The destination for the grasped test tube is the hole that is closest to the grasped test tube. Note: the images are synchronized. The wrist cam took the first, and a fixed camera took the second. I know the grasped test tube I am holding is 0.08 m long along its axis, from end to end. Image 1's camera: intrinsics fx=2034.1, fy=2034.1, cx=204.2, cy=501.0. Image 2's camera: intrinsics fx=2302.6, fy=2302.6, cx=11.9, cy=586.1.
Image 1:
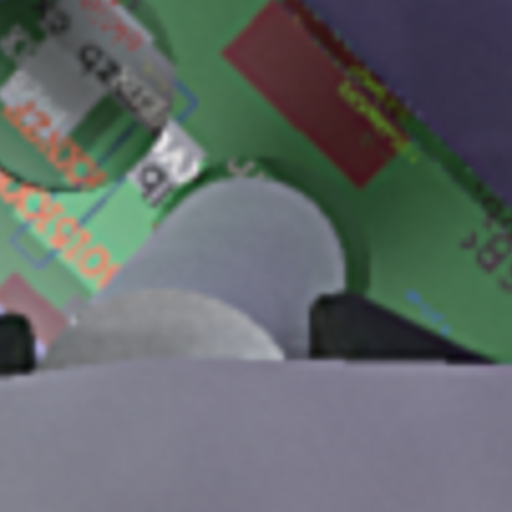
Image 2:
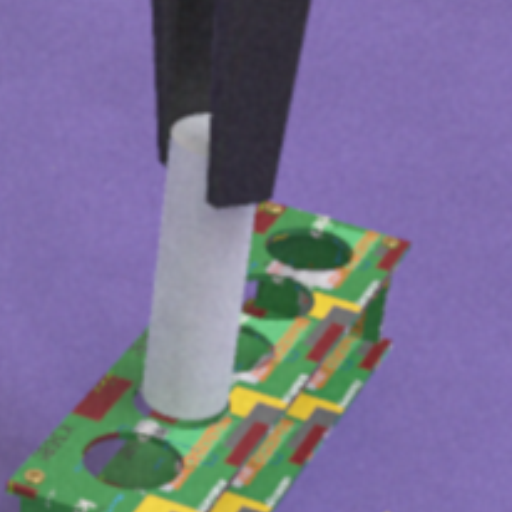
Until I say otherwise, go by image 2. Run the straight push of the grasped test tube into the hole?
Yes. It's lined up and straight, so guide it straight in.
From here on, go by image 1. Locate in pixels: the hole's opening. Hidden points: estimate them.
(257, 269)
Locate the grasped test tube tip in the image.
(247, 274)
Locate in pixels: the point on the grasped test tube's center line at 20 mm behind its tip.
(231, 303)
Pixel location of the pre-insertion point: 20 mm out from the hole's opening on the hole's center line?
(243, 298)
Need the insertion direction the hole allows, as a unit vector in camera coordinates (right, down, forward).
[0.10, -0.27, 0.96]
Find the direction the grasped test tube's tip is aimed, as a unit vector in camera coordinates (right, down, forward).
[0.11, -0.27, 0.96]
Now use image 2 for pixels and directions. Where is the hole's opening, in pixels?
(181, 401)
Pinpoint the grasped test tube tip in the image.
(184, 397)
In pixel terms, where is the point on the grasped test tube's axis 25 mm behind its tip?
(194, 320)
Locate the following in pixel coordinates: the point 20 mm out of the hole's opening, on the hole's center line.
(189, 340)
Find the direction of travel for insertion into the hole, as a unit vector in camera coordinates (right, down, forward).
[-0.06, 0.78, 0.62]
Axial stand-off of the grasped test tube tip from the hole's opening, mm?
2 mm
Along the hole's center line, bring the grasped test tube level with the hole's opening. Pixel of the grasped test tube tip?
(184, 403)
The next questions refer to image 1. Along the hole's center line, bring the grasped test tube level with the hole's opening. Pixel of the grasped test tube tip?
(248, 271)
